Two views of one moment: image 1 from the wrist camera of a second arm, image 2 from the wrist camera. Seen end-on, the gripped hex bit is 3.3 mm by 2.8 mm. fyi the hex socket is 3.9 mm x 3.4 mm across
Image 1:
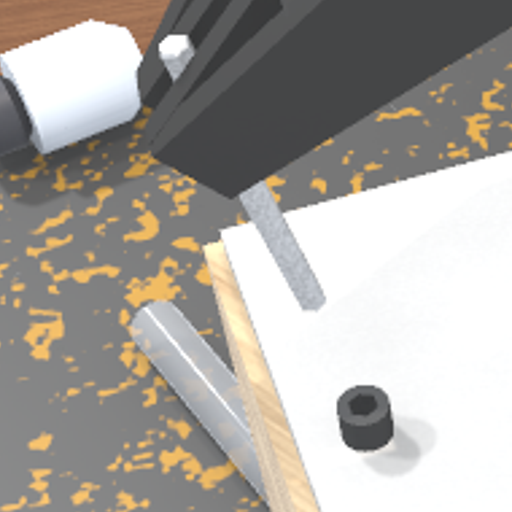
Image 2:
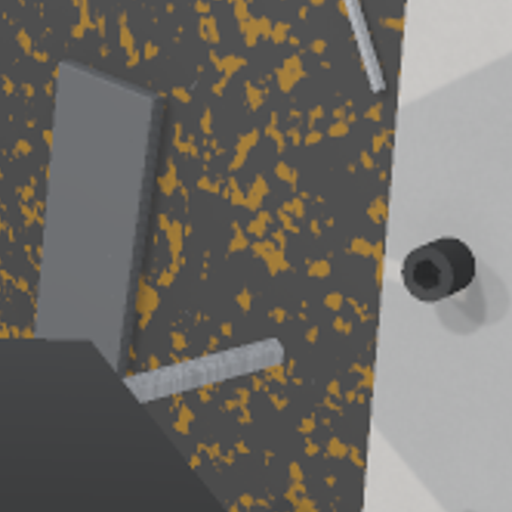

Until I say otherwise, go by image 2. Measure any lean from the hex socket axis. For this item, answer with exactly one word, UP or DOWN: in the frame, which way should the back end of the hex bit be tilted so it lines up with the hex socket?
DOWN
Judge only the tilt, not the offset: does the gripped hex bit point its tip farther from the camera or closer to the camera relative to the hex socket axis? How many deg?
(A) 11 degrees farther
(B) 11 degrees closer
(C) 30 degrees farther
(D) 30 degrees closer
B
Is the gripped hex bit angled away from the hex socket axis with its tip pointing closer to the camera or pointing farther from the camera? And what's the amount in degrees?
11 degrees closer
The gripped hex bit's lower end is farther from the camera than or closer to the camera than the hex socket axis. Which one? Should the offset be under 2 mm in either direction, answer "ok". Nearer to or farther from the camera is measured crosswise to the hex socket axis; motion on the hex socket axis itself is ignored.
Farther
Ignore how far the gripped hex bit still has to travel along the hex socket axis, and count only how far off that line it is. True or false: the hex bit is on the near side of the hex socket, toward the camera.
False
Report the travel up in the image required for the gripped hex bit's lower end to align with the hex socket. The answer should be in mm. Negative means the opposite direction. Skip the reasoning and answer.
1.0
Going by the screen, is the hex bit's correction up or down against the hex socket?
The correction is up on the screen.
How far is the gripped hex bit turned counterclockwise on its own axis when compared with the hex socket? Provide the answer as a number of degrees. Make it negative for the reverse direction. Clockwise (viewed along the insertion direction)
-5
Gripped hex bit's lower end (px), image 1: (314, 302)
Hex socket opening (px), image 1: (363, 404)
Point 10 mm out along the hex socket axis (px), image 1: (353, 347)
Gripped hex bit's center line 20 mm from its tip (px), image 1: (244, 175)
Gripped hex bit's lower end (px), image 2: (275, 351)
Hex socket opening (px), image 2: (426, 274)
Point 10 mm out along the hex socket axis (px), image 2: (377, 296)
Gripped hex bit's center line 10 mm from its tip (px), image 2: (201, 371)
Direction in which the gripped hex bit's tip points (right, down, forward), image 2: [0.88, -0.24, 0.41]
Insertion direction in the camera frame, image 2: [0.75, -0.31, 0.58]
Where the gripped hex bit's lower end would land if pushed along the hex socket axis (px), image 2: (393, 298)
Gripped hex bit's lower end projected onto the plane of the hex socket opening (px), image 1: (340, 436)
